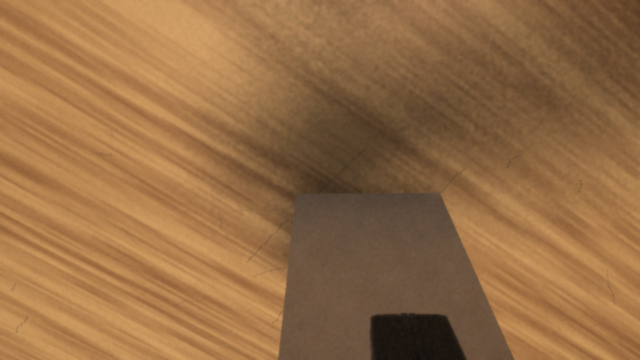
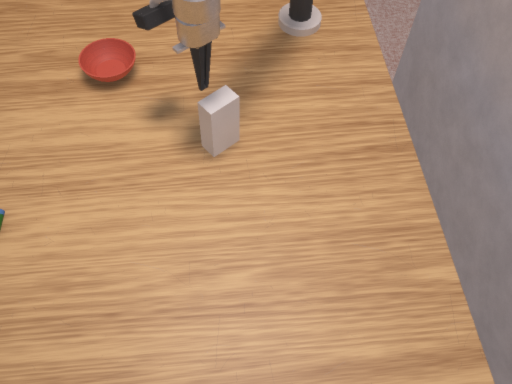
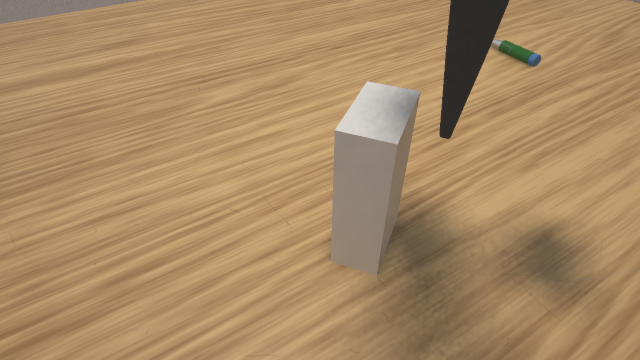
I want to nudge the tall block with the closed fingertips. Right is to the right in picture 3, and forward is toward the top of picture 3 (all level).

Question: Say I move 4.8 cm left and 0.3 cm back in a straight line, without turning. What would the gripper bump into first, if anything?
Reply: The tall block
